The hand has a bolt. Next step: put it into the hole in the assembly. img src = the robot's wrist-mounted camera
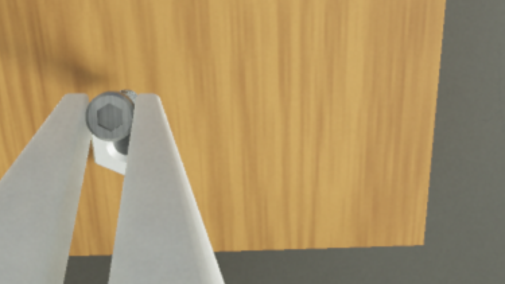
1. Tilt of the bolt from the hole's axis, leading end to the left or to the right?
Right

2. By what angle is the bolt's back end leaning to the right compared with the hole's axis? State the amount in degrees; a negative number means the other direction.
-4.3

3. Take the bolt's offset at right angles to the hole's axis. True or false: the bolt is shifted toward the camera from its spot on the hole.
True

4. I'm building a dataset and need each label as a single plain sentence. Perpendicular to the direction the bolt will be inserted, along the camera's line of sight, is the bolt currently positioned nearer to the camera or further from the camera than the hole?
It is positioned nearer to the camera.

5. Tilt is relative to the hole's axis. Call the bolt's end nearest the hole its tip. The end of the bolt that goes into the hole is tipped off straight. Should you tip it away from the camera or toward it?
toward

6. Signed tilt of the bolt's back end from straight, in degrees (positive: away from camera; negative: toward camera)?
-24.5°

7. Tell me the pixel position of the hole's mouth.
(126, 145)

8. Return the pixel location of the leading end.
(126, 102)

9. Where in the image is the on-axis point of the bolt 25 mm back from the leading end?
(111, 116)

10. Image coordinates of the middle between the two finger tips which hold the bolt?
(114, 112)

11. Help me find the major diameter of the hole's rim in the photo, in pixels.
30 px

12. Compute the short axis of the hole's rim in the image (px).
25 px

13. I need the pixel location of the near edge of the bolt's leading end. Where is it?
(129, 89)

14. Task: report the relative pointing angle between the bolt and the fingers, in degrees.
31.1°

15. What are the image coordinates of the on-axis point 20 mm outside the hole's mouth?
(115, 207)

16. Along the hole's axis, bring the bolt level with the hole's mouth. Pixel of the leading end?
(128, 95)

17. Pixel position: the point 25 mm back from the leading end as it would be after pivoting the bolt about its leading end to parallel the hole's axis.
(111, 179)

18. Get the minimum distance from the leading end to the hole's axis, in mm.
11.2 mm
